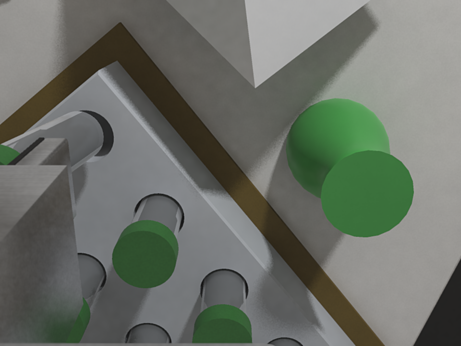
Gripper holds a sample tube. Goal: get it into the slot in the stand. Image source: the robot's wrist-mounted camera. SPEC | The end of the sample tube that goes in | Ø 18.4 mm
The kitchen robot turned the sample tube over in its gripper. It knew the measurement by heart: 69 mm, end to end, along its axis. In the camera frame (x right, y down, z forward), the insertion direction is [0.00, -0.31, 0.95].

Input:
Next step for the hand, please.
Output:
Swing the sample tube's back end 6° right, pivoting on its leading end. Move the sample tube 2.7 mm down in the image. Then push it straight in.
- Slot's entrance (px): (87, 136)
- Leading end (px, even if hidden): (80, 134)
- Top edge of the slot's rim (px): (84, 110)
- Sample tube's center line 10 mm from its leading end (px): (70, 140)
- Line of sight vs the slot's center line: 21°
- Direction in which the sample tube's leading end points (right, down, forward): [0.10, -0.29, 0.95]
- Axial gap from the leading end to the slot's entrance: 8.1 mm
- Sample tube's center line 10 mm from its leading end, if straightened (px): (73, 141)
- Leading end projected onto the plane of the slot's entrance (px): (86, 129)
